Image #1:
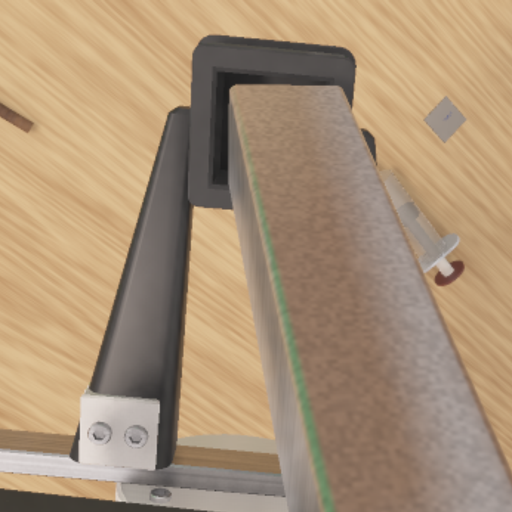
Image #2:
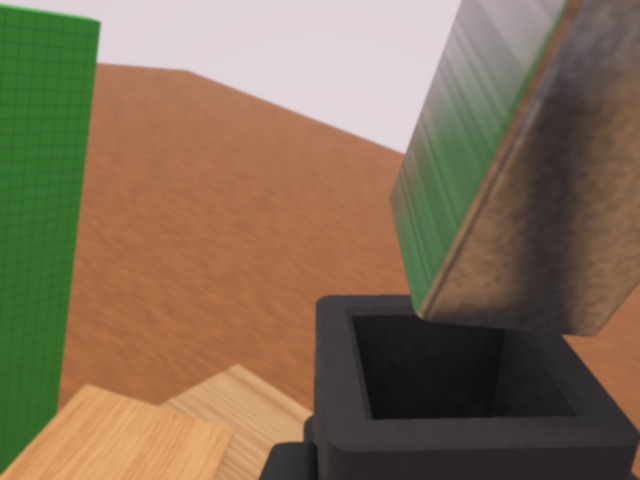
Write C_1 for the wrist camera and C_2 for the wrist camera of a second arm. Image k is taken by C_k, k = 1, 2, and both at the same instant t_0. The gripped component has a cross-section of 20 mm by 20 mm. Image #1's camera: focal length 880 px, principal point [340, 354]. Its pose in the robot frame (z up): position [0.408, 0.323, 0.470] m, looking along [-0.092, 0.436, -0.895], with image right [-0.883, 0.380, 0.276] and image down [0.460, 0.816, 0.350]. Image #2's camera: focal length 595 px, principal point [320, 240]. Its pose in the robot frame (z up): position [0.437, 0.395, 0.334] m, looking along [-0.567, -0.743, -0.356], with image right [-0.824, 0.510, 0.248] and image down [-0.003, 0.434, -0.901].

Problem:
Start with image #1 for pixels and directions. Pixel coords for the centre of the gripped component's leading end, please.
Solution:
[284, 138]
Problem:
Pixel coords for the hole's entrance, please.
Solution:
[269, 134]
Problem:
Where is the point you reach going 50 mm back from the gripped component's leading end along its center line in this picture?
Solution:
[335, 307]
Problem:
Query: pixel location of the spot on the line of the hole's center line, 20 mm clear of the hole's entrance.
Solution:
[266, 147]
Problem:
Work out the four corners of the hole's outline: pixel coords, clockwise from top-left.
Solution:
[216, 71], [329, 81], [320, 193], [211, 184]
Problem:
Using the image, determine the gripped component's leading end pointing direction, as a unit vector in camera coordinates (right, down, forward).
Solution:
[-0.19, -0.65, 0.74]
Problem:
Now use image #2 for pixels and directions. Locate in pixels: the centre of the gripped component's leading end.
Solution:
[486, 258]
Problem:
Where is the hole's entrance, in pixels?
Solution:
[451, 353]
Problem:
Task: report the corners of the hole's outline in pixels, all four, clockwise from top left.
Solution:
[351, 310], [508, 308], [580, 410], [373, 414]
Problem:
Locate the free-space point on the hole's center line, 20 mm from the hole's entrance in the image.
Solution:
[470, 190]
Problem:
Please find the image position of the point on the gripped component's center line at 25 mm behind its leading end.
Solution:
[602, 47]
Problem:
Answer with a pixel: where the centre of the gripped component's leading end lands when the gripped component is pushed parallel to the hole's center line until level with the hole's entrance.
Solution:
[473, 349]
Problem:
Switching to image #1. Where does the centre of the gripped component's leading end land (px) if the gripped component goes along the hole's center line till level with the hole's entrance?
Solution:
[285, 131]
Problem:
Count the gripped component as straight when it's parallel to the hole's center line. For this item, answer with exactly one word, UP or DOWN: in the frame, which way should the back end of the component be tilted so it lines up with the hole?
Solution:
UP
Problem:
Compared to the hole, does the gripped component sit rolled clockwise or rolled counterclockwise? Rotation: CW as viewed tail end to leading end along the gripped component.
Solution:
counterclockwise
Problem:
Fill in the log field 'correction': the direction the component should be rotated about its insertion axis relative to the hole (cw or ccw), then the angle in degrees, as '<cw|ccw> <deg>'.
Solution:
cw 2
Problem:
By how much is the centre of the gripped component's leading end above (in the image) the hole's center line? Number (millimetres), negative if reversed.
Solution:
0.5
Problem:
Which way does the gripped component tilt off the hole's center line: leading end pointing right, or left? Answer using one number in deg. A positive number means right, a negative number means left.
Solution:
-8
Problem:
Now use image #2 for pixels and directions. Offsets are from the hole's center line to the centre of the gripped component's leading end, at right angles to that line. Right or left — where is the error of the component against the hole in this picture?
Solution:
Right
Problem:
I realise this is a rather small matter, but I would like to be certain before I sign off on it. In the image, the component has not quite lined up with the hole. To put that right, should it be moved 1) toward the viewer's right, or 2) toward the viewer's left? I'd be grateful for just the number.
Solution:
2
